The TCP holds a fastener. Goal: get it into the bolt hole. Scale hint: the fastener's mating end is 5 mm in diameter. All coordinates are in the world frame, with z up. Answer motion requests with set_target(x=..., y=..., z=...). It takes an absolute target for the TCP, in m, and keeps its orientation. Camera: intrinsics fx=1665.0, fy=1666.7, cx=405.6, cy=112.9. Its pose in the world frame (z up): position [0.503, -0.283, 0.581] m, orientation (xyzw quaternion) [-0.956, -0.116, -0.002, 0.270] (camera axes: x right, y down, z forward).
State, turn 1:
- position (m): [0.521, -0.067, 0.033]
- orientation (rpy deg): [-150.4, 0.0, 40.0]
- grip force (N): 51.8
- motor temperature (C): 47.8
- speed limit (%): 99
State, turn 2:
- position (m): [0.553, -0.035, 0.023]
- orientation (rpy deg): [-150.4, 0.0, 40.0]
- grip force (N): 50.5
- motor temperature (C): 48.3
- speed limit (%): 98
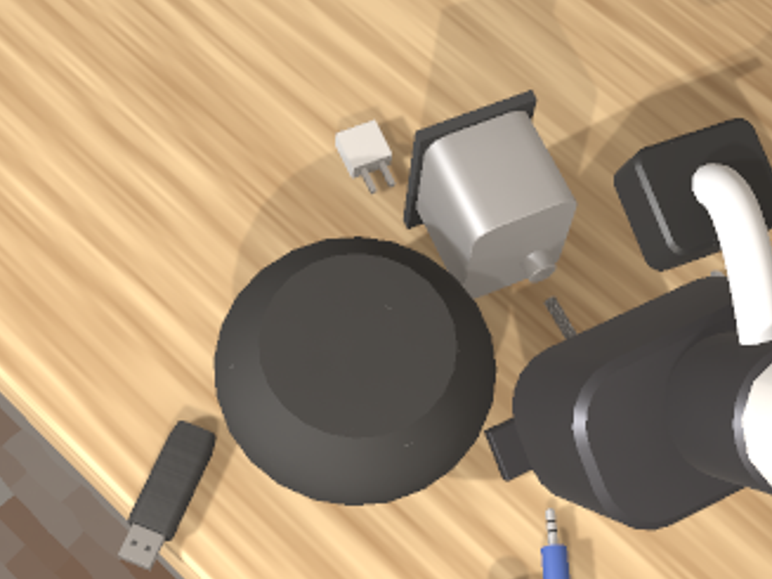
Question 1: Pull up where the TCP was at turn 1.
[0.521, -0.067, 0.033]

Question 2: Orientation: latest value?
[-150.4, 0.0, 40.0]

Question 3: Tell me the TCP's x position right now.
0.553 m
